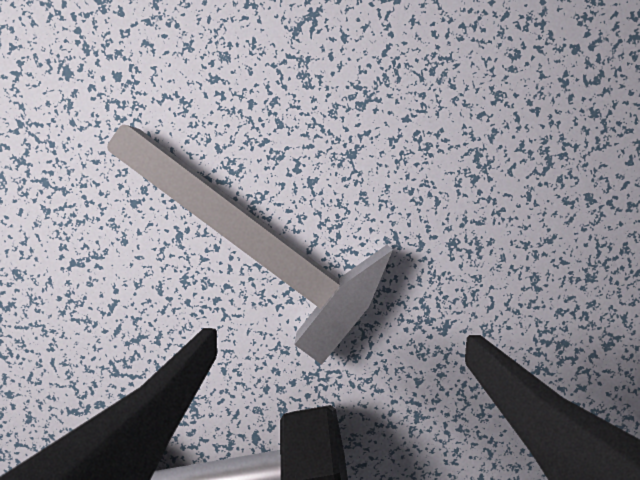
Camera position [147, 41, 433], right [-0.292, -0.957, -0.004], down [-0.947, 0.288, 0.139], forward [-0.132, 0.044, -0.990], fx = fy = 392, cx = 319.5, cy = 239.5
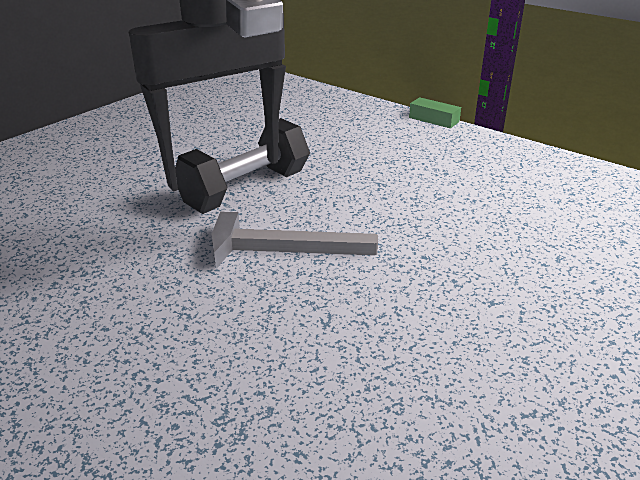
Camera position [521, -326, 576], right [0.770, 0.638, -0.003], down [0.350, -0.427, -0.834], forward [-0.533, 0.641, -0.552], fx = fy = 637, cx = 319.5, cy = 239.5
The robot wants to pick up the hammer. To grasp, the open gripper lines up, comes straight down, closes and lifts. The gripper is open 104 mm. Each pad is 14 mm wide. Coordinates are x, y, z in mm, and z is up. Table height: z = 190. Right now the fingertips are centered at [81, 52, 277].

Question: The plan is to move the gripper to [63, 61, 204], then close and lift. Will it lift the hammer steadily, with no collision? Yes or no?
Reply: Yes

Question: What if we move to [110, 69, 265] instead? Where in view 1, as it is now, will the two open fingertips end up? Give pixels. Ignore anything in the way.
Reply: [167, 281] and [404, 288]
